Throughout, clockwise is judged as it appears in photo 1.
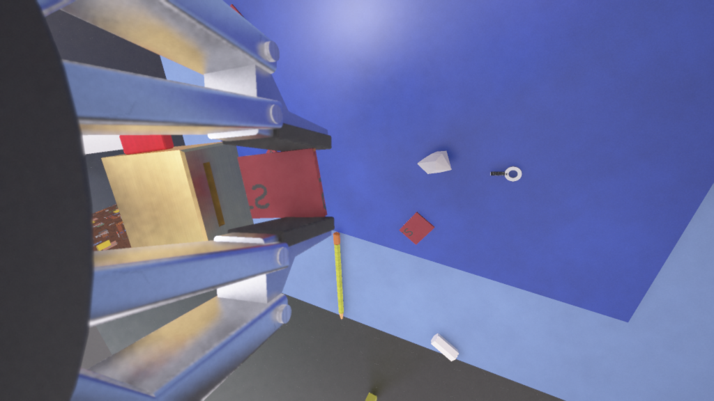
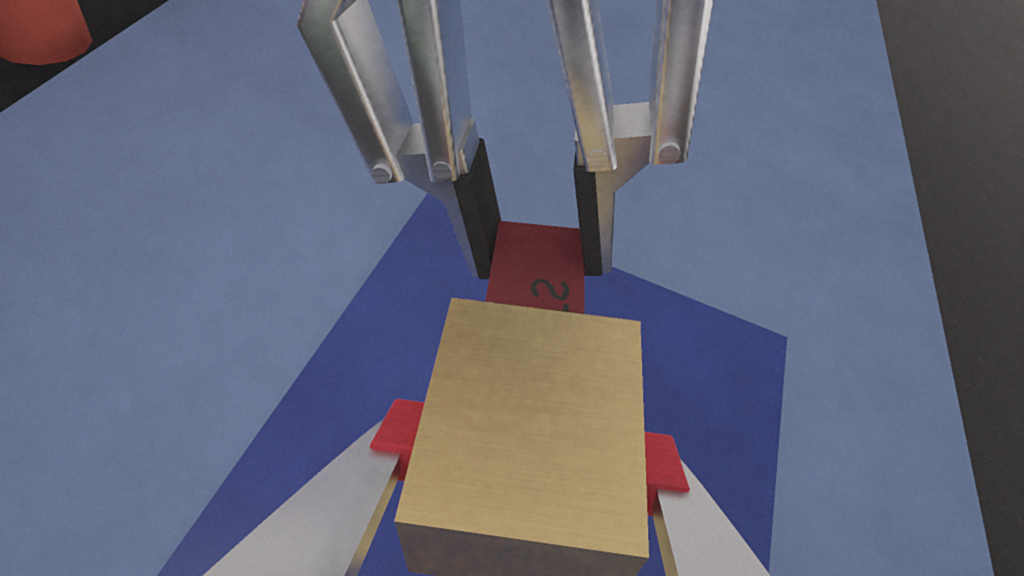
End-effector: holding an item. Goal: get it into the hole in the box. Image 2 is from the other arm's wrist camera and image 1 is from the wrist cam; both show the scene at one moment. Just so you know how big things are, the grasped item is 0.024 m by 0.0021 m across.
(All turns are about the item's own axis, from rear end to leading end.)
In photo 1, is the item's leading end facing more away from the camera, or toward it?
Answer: away
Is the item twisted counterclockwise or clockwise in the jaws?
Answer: counterclockwise
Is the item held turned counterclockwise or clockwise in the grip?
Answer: counterclockwise
